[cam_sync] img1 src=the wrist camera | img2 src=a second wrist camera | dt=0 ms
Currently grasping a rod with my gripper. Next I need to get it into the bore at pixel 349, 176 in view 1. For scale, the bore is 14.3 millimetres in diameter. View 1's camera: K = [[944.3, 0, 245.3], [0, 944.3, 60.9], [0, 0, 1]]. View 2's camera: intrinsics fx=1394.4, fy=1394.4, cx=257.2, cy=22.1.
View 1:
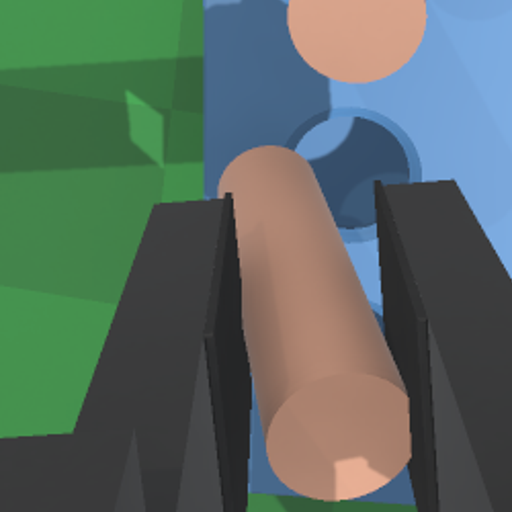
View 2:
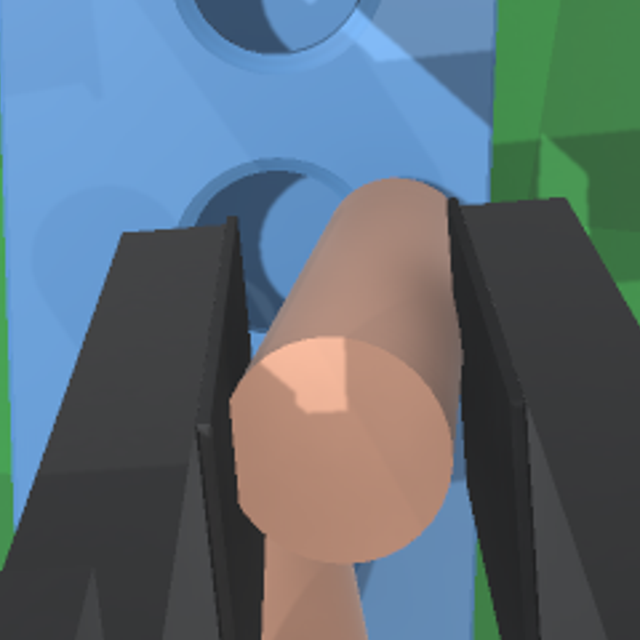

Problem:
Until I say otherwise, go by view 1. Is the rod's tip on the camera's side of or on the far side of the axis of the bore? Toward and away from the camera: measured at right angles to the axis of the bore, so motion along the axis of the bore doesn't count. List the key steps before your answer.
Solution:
View 1: tip at [267, 191], bore at [349, 176]
View 2: tip at [397, 250], bore at [276, 257]
Let g be the gap along the axis, d the offset away from view 1's camera, and s the offset to the right in view 1
s ≈ -9.4 mm
In view 1 it looks 2.0 mm out along the axis: 0.32 g + 0.94 d + 0.12 s = 2.0
In view 2 it looks 1.1 mm out along the axis: 0.36 g - 0.9 d - 0.25 s = 1.1
Solving: g = 2.6 mm, d = 2.4 mm
=> Far side
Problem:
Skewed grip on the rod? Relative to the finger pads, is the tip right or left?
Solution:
Left
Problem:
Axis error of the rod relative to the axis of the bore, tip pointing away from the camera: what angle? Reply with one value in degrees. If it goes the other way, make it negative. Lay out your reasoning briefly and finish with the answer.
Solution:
Tip at [267, 191]
30 mm back along its center line: [314, 343]
If it were straight, that would be at [237, 309]
The difference has a component of 27.5 px away from the camera
At about 10.41 px/mm, that's 27.5 / 10.41 = 2.6 mm
Its rear end leans asin(2.6 / 30) = 5° that way, so its tip points towards the camera
=> -5
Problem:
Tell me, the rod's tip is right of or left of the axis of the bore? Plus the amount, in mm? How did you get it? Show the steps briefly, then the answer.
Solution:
Tip at [267, 191], bore at [349, 176]
Gap along the axis ≈ 2.5 mm
Pushed straight in, it lands at [269, 184]
Its miss has a component of 78.4 px left
Scale that way ≈ 8.35 px/mm
Offset = 78.4 / 8.35 = 9.4 mm
=> 9.4 mm left
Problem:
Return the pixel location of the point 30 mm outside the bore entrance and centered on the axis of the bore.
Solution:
[348, 287]
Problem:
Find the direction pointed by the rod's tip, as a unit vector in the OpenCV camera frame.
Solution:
[-0.12, -0.32, 0.94]
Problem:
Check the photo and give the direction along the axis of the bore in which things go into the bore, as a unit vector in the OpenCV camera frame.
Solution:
[0.11, -0.21, 0.97]
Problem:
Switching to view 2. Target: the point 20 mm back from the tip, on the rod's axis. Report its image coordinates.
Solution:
[374, 323]
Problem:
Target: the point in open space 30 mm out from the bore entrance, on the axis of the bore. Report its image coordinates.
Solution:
[307, 436]
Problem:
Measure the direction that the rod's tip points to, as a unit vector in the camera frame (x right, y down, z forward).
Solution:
[0.17, -0.08, 0.98]
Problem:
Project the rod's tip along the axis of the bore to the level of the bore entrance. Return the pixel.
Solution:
[392, 239]
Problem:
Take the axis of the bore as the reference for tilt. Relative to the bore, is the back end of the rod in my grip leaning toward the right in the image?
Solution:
No
